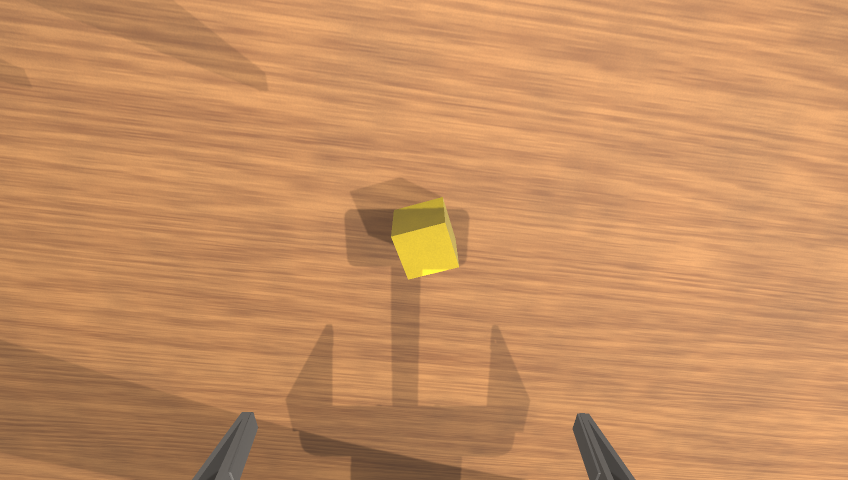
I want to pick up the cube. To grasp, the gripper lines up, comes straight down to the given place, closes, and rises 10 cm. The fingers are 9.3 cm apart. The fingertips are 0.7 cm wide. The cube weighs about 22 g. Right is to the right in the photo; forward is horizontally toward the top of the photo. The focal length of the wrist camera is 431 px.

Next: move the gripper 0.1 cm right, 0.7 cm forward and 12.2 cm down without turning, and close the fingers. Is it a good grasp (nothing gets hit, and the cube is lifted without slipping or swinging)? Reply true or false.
false
